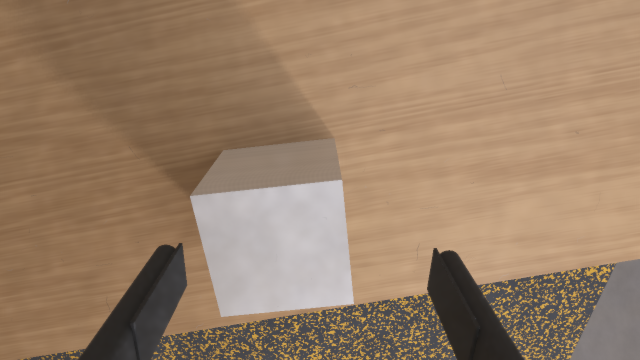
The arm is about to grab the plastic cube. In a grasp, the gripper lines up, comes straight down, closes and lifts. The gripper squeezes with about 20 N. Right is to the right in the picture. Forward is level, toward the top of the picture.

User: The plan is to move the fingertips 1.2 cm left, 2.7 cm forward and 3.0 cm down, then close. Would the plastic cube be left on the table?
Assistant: Yes.

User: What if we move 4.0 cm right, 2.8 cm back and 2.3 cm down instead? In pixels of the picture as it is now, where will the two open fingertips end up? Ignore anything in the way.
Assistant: (319, 289) and (509, 293)

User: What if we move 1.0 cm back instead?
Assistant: (189, 292) and (426, 296)
